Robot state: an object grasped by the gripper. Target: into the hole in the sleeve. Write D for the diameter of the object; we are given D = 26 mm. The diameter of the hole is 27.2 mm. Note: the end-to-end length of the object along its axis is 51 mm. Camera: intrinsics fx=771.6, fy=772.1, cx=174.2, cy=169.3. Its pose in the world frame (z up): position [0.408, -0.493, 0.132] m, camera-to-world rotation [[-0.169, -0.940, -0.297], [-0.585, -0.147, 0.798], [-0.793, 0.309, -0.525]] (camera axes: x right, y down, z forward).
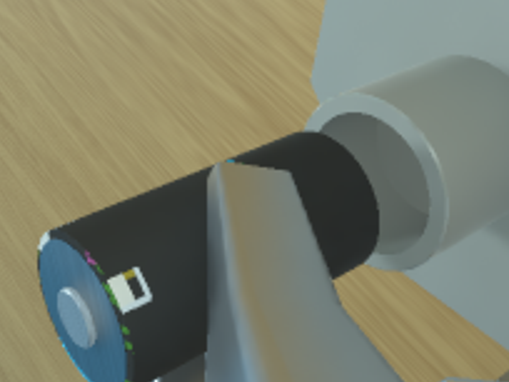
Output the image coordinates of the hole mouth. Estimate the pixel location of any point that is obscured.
(366, 184)

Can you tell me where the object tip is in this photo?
(322, 200)

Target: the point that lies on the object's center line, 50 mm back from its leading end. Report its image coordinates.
(80, 315)

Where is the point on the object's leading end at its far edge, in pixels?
(282, 219)

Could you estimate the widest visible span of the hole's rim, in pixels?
152 px

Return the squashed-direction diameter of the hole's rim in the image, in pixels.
106 px

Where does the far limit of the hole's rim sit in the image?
(321, 205)

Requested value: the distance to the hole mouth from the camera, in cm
14.4 cm

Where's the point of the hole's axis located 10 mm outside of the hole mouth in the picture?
(327, 202)

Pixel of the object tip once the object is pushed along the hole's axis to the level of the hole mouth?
(357, 183)

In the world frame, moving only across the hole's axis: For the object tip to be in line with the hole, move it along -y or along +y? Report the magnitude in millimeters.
-y, 2.1 mm

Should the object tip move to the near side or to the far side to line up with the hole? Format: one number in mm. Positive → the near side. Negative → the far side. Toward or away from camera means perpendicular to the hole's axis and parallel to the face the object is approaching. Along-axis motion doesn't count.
2.0

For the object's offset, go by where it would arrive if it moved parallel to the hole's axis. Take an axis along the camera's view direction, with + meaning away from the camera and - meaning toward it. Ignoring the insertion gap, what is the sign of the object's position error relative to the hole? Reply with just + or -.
+

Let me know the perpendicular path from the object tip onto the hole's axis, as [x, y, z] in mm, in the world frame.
[0.2, -2.1, 0.0]

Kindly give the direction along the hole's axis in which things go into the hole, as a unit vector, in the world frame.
[0.00, 0.00, -1.00]

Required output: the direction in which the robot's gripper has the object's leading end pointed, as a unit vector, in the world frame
[0.00, 0.00, -1.00]

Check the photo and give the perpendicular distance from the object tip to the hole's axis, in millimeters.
2.1 mm
